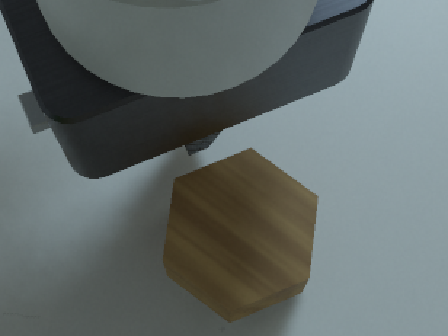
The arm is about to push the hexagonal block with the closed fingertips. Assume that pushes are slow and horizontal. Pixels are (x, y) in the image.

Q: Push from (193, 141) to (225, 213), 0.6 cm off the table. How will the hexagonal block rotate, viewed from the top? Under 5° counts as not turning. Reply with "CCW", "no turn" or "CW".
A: no turn

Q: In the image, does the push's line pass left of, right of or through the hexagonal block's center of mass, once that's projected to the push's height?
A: Through it

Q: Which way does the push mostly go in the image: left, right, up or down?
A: down
